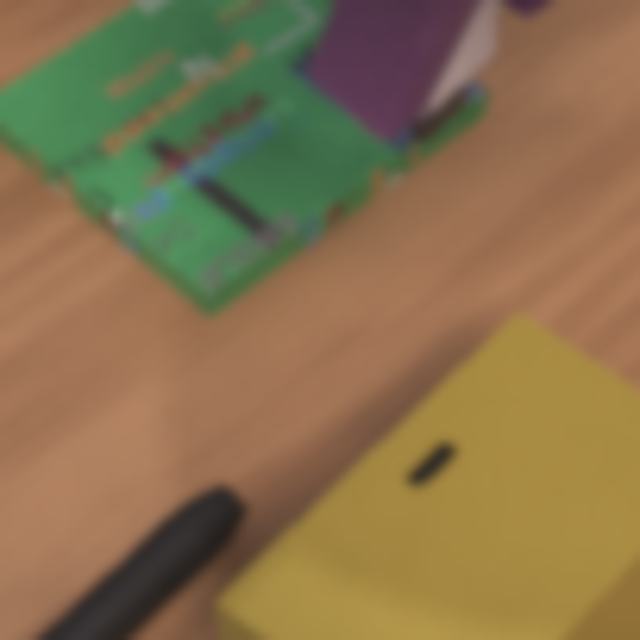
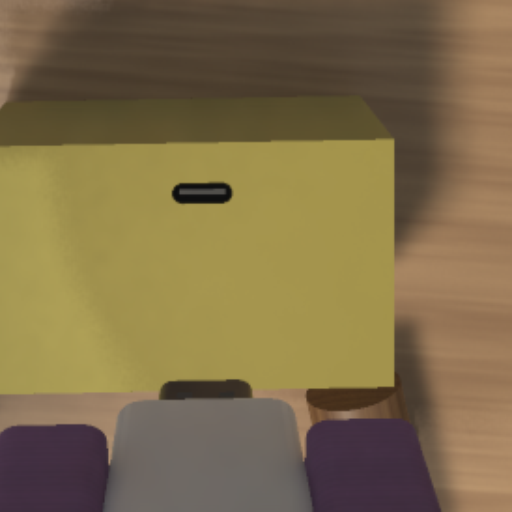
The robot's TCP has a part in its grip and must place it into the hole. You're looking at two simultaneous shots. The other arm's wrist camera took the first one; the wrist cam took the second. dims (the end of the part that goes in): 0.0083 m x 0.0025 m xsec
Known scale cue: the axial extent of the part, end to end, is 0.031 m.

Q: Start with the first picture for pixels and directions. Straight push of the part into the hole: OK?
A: Yes. It's lined up and straight, so slide it straight in.
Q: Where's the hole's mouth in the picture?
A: x=431, y=464
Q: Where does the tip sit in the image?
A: x=438, y=120
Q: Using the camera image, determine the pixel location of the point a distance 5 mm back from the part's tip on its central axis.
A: x=438, y=89
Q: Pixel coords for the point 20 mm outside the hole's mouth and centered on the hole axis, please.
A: x=432, y=377
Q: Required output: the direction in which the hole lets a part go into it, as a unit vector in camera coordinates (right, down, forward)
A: [-0.01, 0.56, 0.83]
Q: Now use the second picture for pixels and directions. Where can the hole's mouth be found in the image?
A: x=202, y=193
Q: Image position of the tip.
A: x=205, y=392
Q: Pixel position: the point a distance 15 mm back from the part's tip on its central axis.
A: x=207, y=477
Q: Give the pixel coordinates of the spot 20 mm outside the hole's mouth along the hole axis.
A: x=202, y=233
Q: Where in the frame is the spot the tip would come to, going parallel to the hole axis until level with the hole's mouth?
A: x=202, y=194
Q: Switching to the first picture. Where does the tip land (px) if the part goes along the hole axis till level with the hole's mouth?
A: x=432, y=465
